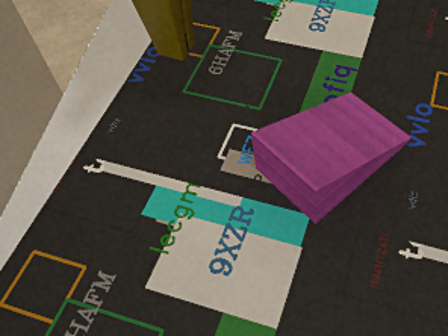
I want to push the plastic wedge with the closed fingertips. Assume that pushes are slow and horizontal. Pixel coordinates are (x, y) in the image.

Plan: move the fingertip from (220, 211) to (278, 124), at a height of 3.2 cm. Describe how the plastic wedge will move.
It slides, and turns clockwise by about 25° (seen from above).
